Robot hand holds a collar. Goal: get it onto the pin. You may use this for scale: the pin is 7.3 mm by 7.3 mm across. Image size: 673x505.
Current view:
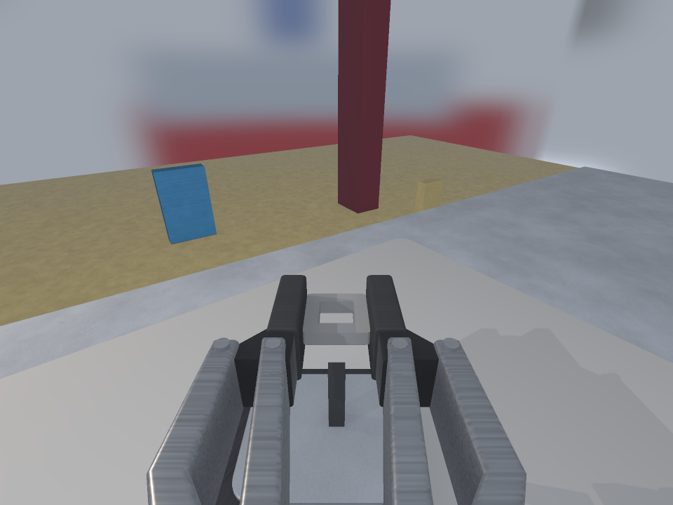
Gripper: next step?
It's lined up and straight, so push it straight on.

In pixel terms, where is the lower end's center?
[336, 323]

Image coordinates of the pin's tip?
[336, 368]

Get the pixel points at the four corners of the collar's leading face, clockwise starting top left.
[308, 305], [364, 305], [369, 345], [303, 345]

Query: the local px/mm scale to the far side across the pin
1.8

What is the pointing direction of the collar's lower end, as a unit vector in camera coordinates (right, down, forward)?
[0.00, 0.89, 0.46]

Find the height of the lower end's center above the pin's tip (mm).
22.7

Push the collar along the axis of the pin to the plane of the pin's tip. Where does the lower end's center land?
[336, 365]

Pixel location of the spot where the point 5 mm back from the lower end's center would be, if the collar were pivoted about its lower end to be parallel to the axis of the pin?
[336, 313]
